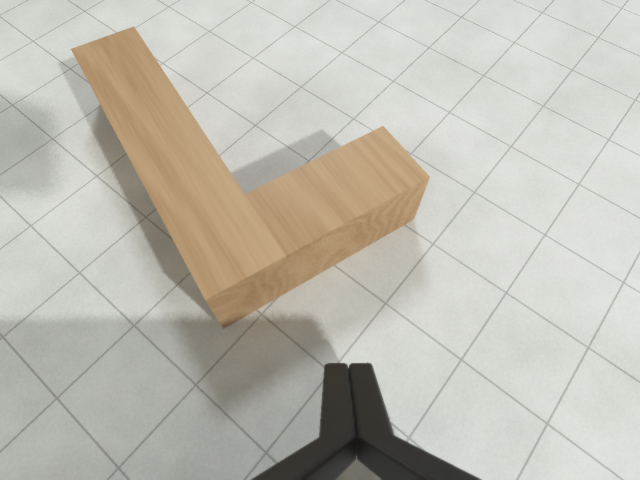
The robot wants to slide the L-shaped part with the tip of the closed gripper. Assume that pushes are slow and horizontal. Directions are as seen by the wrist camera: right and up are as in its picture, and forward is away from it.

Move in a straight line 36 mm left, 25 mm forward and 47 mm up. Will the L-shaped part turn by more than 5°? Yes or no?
No

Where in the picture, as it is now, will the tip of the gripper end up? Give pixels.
[247, 226]
